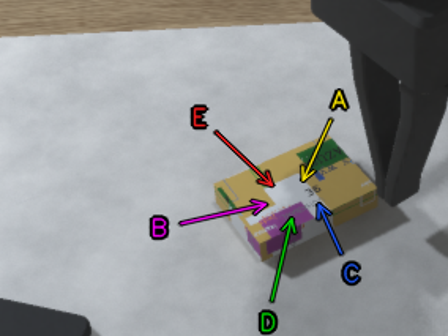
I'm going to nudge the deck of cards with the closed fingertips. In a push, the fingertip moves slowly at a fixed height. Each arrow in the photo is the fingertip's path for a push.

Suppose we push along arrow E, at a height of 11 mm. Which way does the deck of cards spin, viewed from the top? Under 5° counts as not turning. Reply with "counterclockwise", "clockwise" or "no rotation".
counterclockwise
